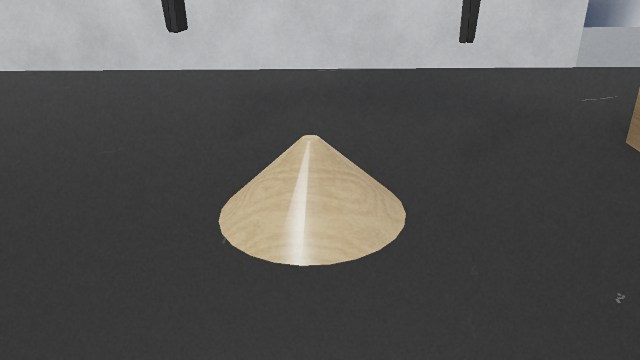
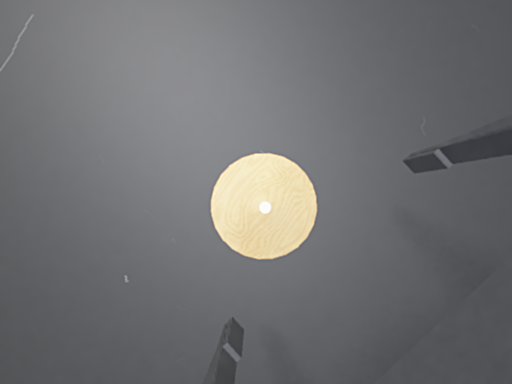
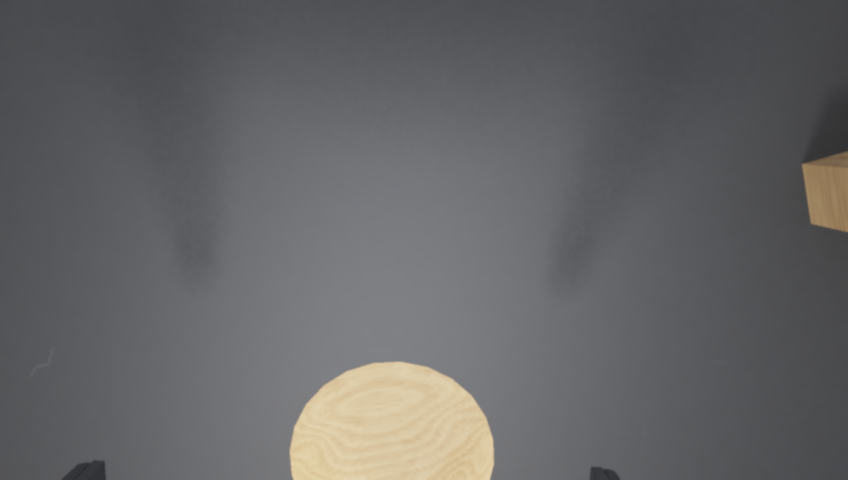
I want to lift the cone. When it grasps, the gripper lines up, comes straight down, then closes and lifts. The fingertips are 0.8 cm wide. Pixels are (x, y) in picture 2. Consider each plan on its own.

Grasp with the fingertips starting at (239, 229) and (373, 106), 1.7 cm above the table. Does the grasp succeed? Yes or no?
No

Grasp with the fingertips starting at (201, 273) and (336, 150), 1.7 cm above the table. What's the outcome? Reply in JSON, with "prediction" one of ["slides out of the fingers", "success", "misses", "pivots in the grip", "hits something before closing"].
{"prediction": "slides out of the fingers"}
